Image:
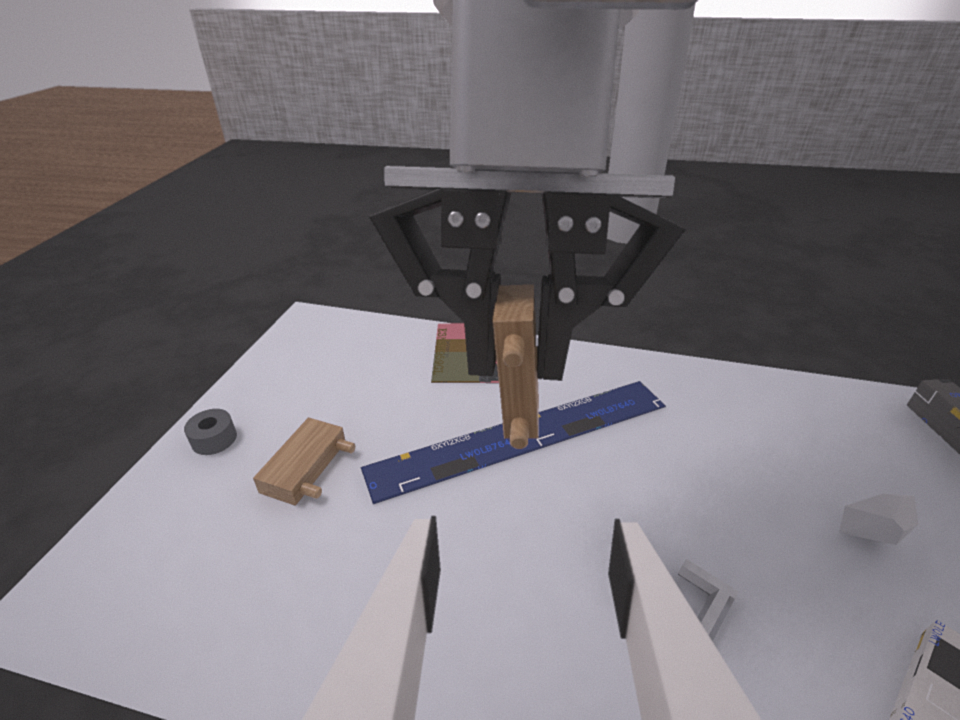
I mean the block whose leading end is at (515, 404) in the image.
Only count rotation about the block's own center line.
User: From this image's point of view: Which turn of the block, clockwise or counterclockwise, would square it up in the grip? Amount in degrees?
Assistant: 6° clockwise
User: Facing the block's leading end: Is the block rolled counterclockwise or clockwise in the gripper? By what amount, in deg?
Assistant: 6° counterclockwise
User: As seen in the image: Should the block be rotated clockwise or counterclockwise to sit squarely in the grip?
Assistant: clockwise
